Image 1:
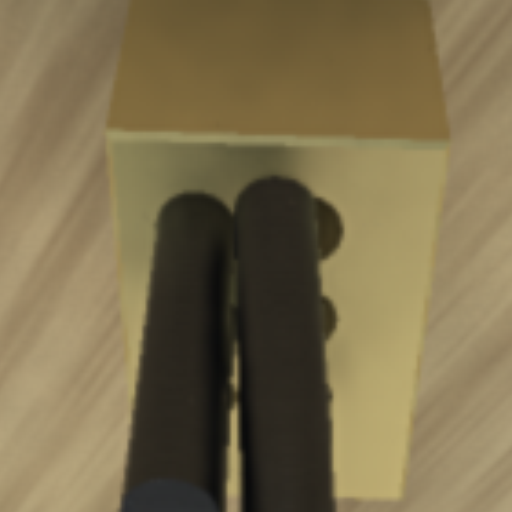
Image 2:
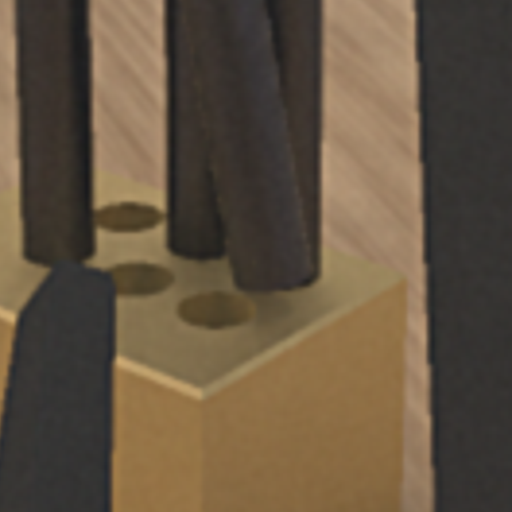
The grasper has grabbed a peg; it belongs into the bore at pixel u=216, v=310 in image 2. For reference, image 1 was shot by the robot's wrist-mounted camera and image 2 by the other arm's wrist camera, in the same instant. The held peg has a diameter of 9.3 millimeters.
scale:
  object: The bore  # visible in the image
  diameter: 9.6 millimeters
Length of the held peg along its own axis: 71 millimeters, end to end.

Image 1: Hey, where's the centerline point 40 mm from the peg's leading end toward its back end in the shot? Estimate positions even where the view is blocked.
(287, 498)

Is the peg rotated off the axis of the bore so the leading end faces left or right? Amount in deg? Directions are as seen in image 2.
right, 10°

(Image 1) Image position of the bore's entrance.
(303, 231)

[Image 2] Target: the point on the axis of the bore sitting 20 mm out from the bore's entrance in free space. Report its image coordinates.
(215, 152)

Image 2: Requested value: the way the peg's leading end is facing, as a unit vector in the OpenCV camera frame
[0.17, 0.96, 0.22]

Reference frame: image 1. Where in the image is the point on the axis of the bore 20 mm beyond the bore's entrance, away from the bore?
(303, 333)

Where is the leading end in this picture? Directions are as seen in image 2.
(272, 276)

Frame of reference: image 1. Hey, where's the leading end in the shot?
(275, 209)

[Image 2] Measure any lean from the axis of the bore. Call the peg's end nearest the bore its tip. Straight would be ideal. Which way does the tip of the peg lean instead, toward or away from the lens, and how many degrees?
Toward the lens, 5°

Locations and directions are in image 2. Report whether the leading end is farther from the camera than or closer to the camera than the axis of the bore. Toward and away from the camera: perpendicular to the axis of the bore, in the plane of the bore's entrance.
closer

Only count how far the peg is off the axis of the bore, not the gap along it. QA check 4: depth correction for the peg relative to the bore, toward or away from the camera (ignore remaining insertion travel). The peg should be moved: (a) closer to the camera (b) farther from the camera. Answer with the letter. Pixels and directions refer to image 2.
b

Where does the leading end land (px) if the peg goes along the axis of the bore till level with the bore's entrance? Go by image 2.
(272, 313)

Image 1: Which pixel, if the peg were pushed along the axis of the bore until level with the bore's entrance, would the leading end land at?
(275, 186)
